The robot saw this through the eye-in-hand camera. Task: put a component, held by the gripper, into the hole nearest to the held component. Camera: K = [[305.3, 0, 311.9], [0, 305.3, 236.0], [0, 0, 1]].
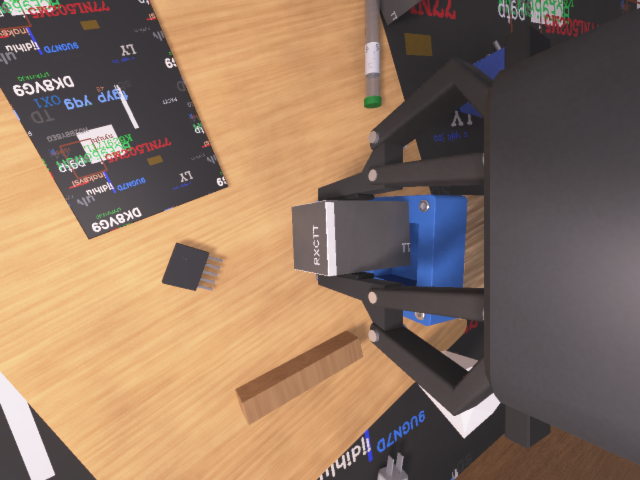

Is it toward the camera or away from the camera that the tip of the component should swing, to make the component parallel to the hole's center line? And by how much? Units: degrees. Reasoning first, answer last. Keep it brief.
If it were straight, the component would be seen about 47° from end-on
It's seen about 46° from end-on
Its rear end leans 47 - 46 = 1° toward the camera, so its tip points away from the camera
=> 1 deg toward
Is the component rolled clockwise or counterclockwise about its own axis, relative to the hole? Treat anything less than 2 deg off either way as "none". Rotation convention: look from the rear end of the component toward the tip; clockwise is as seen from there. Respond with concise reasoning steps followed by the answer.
Across its tip, its midline runs from (386, 204) to (388, 262)
Matched to the hole, that would run from (387, 204) to (386, 262)
So it's rolled about 5° counterclockwise
=> Counterclockwise
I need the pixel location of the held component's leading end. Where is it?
(387, 233)
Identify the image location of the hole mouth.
(393, 252)
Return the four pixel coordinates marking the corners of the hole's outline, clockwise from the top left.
(374, 220), (418, 223), (416, 289), (373, 276)
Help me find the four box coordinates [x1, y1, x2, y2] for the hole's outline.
[373, 220, 418, 289]
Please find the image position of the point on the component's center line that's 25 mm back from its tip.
(351, 235)
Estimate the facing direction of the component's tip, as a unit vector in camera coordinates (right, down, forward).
[0.86, -0.05, 0.51]
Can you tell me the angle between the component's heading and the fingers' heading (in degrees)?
90
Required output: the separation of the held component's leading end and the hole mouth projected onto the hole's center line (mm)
2.2
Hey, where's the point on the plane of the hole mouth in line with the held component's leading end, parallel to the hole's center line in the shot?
(389, 233)
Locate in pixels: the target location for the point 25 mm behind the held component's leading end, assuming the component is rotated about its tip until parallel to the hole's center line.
(350, 235)
